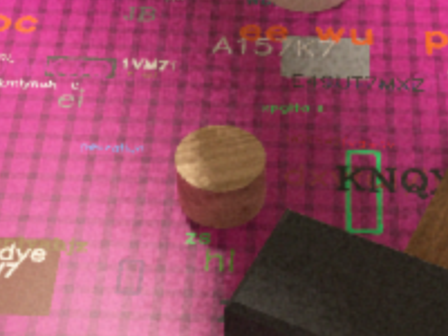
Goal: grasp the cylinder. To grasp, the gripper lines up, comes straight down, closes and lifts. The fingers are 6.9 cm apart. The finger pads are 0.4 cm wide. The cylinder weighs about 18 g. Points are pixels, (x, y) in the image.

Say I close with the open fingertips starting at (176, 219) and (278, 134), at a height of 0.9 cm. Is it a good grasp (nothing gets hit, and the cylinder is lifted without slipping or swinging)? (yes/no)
yes
